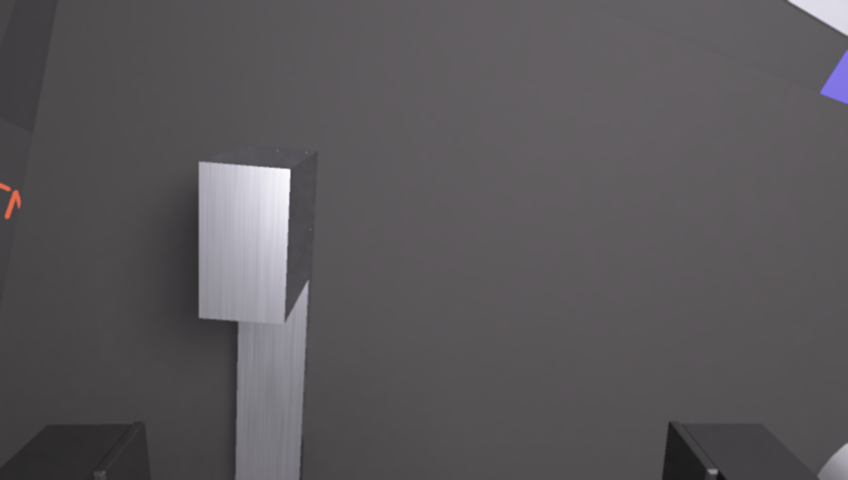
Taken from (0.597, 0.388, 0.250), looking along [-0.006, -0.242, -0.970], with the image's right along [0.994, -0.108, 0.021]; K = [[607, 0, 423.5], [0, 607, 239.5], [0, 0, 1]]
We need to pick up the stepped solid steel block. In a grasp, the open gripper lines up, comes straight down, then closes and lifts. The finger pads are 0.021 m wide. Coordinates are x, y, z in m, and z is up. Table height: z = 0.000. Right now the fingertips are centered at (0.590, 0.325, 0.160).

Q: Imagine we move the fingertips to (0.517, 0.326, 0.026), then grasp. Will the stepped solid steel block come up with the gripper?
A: Yes

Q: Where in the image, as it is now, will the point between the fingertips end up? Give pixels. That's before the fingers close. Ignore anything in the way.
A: (220, 277)

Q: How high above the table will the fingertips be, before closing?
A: 0.026 m

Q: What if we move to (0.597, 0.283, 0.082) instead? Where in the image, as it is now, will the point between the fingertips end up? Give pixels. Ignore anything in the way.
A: (449, 436)
